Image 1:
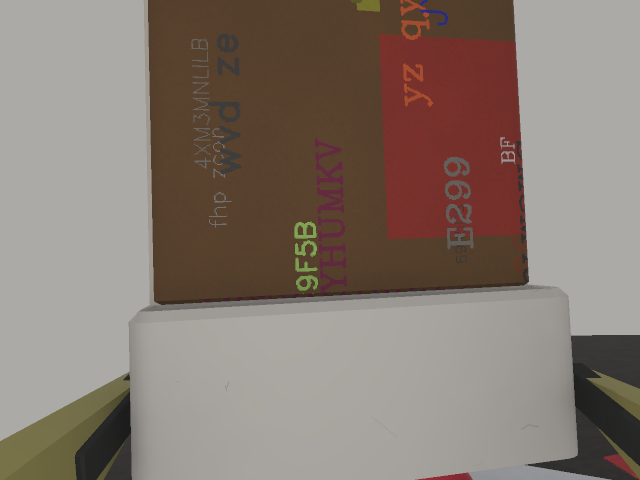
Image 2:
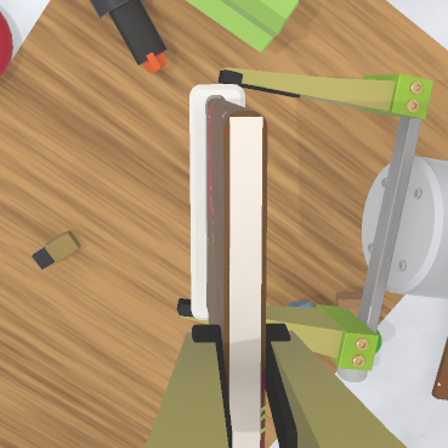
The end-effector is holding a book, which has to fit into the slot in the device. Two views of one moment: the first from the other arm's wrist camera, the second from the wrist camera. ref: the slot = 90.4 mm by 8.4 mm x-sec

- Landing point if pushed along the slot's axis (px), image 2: (216, 209)
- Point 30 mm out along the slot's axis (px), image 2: (219, 224)

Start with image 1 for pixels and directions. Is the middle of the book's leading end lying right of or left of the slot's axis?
Left

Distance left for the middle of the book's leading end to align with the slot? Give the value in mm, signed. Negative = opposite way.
-0.8
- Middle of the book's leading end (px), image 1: (353, 293)
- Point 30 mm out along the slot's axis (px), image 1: (351, 168)
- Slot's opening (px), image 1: (356, 295)
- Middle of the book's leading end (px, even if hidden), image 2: (216, 209)

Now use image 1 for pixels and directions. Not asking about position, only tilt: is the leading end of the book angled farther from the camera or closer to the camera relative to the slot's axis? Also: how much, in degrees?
0°
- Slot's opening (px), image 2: (216, 206)
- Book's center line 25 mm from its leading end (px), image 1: (349, 187)
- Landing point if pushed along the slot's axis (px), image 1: (353, 295)
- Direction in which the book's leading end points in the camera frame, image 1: [0.04, 1.00, -0.04]
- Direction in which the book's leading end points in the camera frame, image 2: [-0.03, -0.13, 0.99]
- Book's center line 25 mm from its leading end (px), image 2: (219, 223)

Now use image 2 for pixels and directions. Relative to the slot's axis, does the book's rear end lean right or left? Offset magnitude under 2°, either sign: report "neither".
neither
